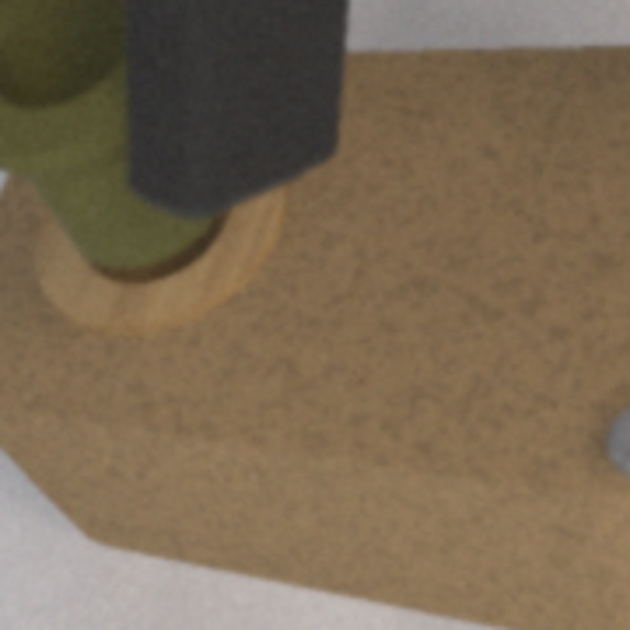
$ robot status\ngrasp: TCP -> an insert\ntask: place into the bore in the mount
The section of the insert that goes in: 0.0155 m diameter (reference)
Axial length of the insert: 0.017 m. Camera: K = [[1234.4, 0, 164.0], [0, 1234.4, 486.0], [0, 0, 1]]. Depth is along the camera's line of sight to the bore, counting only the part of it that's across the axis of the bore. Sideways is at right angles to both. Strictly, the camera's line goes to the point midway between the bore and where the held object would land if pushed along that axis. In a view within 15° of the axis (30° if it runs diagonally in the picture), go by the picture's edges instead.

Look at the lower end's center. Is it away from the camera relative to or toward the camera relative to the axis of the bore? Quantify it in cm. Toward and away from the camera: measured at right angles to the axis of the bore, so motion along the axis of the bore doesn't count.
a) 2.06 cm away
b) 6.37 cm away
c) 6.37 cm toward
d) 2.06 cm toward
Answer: d
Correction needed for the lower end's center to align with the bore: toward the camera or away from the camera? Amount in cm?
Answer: 2.06 cm away
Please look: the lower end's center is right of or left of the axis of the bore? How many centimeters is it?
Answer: 0.04 cm right
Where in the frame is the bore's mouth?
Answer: (154, 215)
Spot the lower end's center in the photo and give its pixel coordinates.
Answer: (147, 195)
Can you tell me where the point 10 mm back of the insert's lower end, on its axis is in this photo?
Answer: (100, 114)
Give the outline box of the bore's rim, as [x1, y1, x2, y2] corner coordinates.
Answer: [83, 154, 229, 279]
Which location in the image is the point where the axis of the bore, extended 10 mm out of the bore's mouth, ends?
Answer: (118, 154)
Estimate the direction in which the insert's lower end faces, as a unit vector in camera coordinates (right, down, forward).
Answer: [0.37, 0.46, 0.81]
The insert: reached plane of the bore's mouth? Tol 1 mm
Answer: no
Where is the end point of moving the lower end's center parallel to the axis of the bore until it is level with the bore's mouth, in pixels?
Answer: (230, 336)
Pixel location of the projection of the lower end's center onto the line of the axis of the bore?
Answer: (69, 71)
